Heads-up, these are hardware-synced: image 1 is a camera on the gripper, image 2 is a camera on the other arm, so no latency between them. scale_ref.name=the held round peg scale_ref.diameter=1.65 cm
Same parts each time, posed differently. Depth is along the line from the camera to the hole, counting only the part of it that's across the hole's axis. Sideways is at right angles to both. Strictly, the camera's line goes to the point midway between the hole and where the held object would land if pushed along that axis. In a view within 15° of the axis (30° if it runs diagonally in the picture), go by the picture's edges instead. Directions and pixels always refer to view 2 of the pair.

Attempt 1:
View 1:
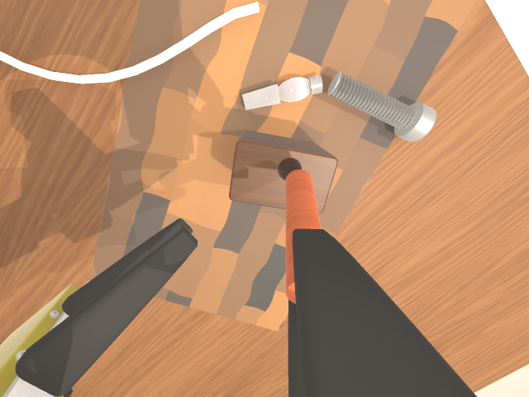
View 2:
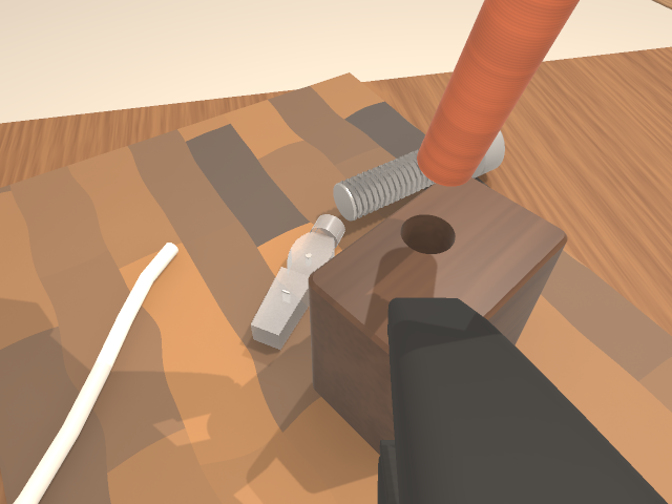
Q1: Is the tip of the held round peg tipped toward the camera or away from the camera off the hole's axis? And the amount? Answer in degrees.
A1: away, 9.9 deg
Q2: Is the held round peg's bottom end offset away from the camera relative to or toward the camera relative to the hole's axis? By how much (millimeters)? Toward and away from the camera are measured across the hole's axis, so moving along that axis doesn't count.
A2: away, 2.0 mm
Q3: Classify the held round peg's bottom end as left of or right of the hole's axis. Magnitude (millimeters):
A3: right, 0.8 mm
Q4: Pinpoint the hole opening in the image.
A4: (427, 233)
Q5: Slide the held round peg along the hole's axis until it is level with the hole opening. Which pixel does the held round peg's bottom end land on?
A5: (431, 229)
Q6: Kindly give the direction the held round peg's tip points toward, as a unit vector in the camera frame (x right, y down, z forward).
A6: [-0.13, 0.49, 0.86]

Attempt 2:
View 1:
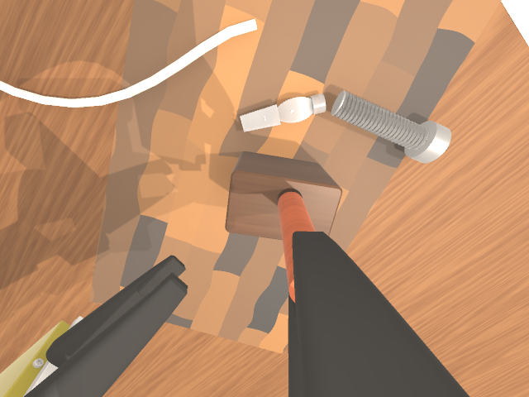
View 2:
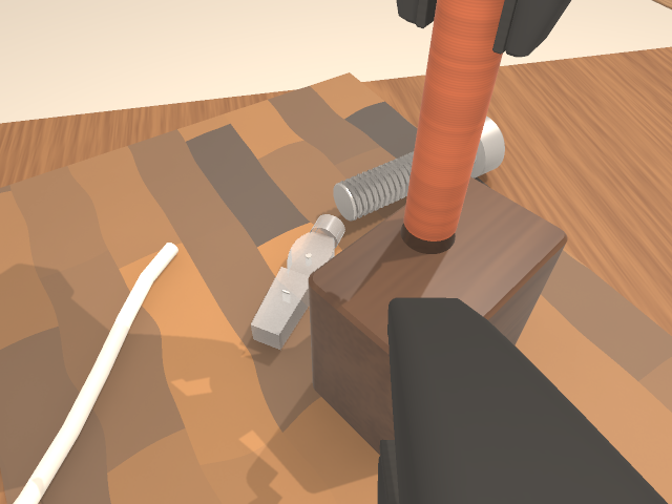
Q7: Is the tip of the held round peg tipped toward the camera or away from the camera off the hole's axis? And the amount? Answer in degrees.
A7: 0.0 deg
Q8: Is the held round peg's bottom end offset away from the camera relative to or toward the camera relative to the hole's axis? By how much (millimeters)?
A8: 0.0 mm
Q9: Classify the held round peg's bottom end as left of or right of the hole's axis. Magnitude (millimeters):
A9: 0.0 mm
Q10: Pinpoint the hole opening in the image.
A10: (427, 233)
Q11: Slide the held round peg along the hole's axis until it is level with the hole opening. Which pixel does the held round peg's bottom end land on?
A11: (427, 233)
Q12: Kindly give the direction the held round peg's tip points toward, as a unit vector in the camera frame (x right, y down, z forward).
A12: [0.00, 0.67, 0.74]

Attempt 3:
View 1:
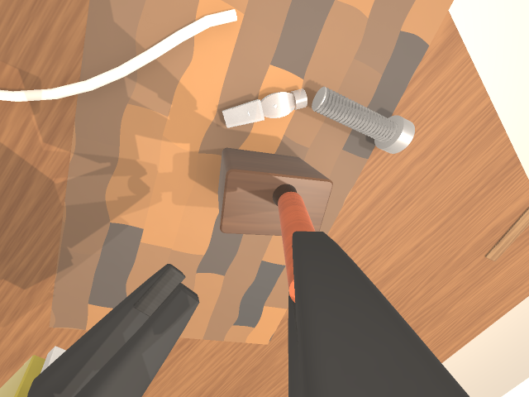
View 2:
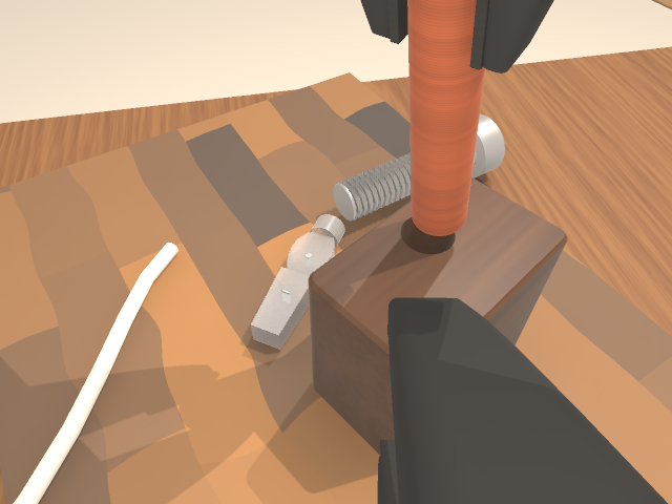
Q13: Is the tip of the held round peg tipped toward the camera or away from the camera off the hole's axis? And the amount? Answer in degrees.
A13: away, 10.2 deg
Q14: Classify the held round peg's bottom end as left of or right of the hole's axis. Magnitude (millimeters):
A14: right, 2.0 mm
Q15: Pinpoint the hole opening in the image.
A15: (427, 233)
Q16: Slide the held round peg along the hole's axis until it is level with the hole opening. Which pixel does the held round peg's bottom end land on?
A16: (434, 233)
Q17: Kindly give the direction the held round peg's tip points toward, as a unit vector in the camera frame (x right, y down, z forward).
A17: [0.15, 0.55, 0.82]

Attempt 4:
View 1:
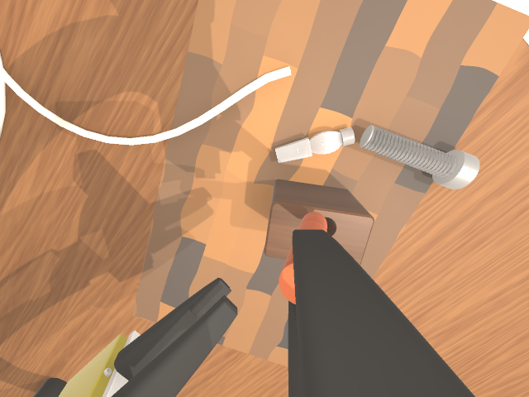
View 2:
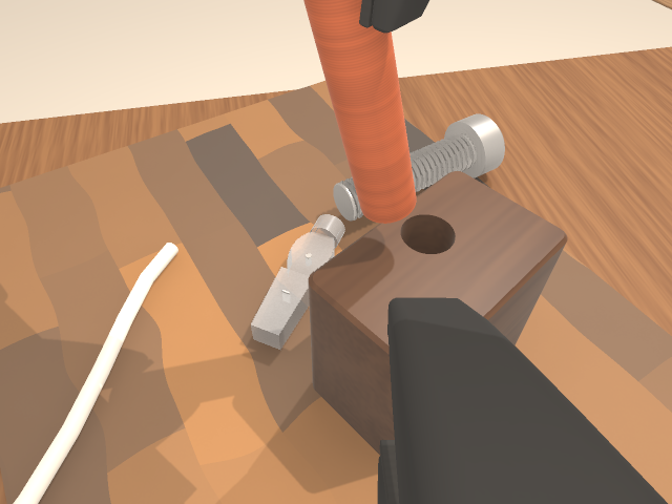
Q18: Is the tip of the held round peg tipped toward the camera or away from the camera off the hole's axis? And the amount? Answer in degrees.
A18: away, 6.0 deg
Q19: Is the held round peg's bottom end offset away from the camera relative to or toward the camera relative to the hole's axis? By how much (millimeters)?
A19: toward, 4.6 mm
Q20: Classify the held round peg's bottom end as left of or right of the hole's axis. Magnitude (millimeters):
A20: left, 13.4 mm
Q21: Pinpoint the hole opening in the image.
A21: (427, 233)
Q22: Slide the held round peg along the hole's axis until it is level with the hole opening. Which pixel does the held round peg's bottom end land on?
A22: (383, 237)
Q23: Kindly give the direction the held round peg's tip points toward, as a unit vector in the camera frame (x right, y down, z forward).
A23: [0.23, 0.61, 0.76]

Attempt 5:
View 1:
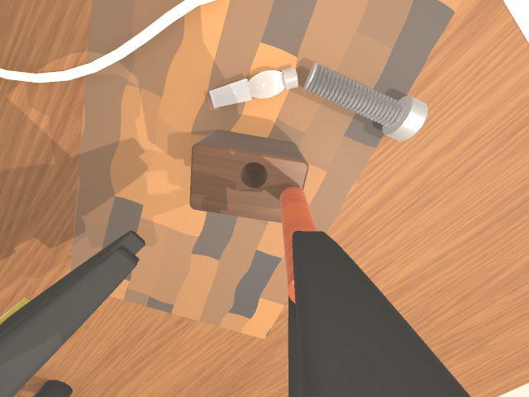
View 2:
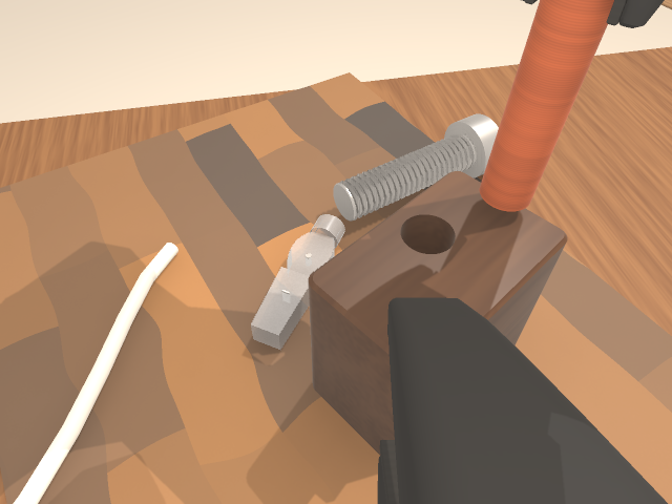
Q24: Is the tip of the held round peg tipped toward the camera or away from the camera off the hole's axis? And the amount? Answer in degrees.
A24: away, 1.1 deg
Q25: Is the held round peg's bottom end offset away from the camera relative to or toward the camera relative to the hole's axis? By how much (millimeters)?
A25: away, 19.9 mm
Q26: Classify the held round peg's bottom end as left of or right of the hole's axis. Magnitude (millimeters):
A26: right, 19.9 mm
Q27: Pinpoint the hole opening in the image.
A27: (427, 233)
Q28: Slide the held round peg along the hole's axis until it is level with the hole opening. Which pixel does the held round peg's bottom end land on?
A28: (500, 207)
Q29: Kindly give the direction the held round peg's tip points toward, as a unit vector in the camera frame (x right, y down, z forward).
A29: [-0.01, 0.65, 0.76]

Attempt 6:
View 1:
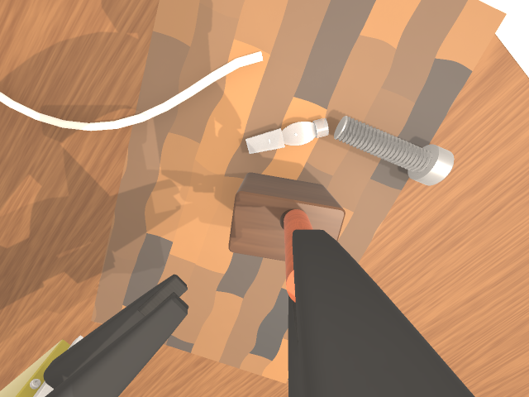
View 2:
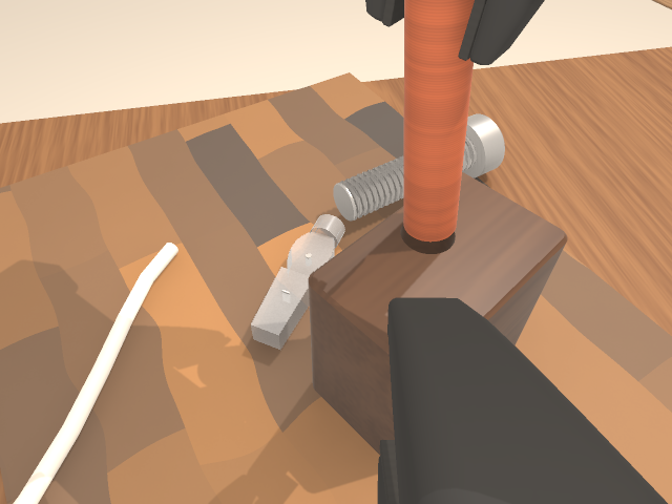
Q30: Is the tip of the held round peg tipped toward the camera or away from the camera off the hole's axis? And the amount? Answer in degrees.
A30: toward, 0.1 deg
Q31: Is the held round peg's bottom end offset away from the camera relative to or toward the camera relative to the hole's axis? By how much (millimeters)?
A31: away, 2.2 mm
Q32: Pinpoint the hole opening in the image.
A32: (427, 233)
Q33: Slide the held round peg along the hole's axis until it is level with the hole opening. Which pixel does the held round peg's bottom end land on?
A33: (428, 228)
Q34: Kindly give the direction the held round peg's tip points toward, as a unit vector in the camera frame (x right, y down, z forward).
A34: [0.10, 0.69, 0.72]
